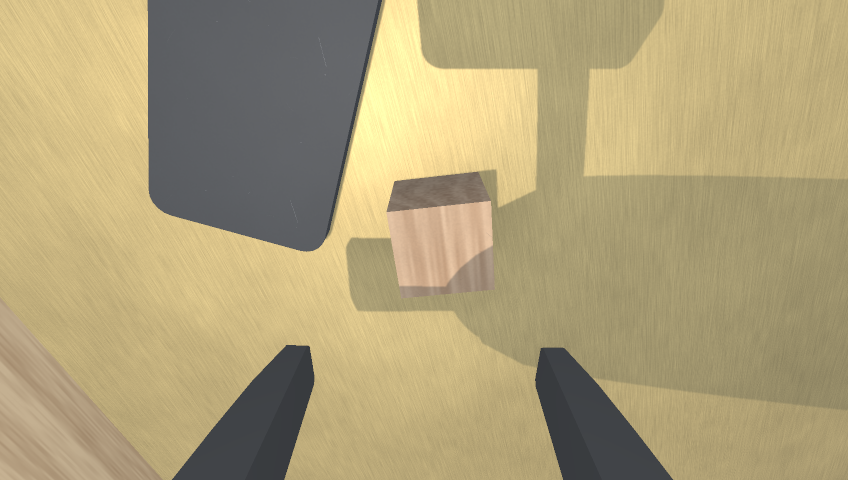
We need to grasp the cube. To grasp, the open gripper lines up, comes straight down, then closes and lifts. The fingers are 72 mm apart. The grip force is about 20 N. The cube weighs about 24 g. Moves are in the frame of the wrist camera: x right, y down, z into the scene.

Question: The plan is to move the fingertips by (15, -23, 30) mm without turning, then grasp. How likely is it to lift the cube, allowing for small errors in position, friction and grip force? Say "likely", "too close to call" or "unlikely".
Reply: too close to call

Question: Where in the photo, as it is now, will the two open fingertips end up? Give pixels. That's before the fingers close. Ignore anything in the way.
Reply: (371, 280) and (552, 281)
